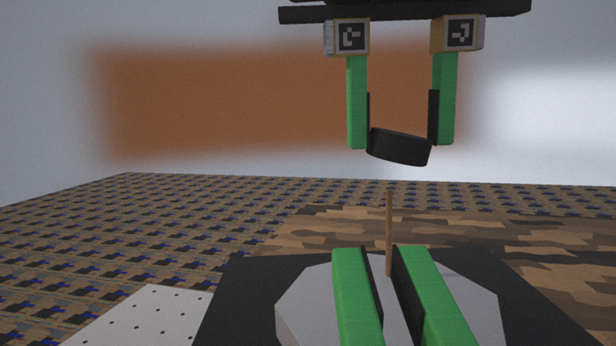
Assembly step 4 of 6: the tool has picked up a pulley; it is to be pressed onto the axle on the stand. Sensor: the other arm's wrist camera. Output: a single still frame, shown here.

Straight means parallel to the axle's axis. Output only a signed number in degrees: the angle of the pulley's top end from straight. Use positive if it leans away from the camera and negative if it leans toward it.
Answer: 3
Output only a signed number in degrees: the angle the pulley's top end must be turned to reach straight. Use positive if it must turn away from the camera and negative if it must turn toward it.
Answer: -3
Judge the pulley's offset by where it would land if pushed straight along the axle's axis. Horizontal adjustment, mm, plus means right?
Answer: -3 mm
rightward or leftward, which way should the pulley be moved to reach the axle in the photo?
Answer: leftward
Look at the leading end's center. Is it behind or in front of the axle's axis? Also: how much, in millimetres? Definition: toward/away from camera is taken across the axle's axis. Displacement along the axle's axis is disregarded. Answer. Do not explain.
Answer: in front, 2 mm
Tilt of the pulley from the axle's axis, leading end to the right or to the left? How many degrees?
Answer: left, 13°
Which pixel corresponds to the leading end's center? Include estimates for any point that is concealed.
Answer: (395, 159)
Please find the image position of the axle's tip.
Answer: (389, 189)
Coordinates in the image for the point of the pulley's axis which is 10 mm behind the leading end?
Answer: (400, 140)
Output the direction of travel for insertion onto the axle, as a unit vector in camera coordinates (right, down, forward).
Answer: [0.04, 0.98, 0.21]
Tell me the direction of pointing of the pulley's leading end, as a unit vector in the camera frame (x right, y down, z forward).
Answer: [-0.20, 0.96, 0.20]
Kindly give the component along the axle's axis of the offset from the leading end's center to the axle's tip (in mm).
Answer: 17 mm
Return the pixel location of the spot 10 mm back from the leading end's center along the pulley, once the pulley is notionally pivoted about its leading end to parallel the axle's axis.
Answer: (395, 140)
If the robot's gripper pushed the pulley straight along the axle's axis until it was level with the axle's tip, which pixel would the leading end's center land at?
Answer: (395, 190)
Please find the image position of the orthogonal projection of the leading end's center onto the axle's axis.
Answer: (389, 158)
